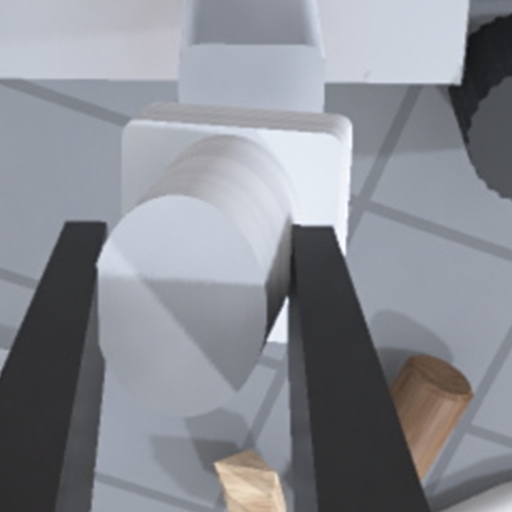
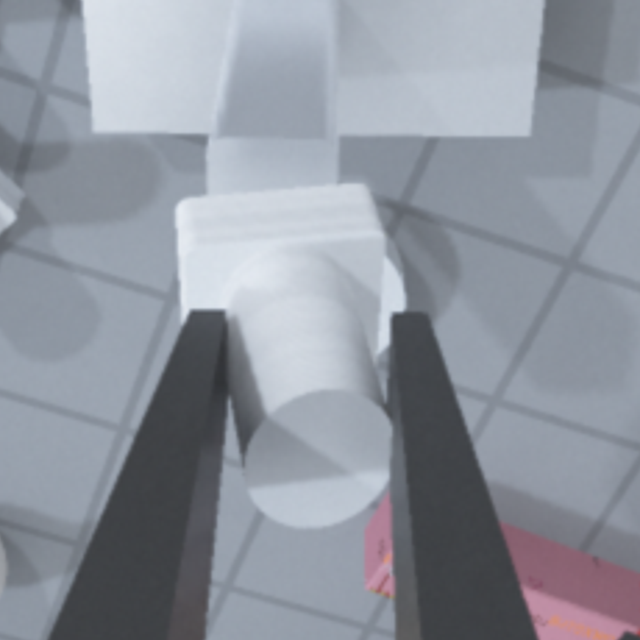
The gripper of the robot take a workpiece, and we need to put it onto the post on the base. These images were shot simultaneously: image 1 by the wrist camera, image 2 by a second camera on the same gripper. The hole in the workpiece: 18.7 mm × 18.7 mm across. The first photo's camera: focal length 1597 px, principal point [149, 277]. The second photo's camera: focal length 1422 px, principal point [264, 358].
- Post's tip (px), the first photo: [250, 113]
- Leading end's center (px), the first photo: [243, 209]
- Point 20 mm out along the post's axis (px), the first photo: [252, 180]
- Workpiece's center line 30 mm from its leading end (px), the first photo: [186, 296]
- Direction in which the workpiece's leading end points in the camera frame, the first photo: [0.23, -0.31, 0.92]
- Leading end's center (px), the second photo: [273, 264]
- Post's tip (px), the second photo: [272, 197]
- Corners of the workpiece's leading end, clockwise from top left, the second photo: [175, 197], [370, 180], [361, 325], [183, 343]
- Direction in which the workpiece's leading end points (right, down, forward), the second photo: [-0.15, -0.68, 0.72]
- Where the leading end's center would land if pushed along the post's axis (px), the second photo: [279, 181]
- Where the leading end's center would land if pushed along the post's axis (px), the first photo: [241, 131]
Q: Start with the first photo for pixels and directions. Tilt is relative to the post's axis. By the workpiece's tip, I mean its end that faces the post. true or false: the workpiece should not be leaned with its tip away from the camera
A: true
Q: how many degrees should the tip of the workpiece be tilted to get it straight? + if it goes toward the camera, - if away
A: +10°
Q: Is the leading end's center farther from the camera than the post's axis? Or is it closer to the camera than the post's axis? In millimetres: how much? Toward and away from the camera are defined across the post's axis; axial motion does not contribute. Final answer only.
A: Farther, 2.4 mm
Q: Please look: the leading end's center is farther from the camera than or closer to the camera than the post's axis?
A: Farther
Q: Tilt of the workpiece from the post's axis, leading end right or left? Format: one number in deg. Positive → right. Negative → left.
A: 10
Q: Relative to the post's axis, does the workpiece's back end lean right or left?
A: Left
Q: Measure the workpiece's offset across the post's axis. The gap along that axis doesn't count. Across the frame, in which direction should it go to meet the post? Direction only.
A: right
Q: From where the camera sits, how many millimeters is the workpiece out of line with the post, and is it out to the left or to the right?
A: 1.1 mm, to the left
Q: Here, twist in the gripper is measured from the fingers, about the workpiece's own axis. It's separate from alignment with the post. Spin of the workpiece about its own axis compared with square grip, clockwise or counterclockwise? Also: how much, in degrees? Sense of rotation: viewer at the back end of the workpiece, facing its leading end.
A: Clockwise, 1 degree
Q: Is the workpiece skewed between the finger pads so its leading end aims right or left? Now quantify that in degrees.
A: Right, 11 degrees
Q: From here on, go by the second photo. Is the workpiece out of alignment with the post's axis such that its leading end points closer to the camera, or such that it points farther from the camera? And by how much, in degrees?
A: Closer, 8 degrees
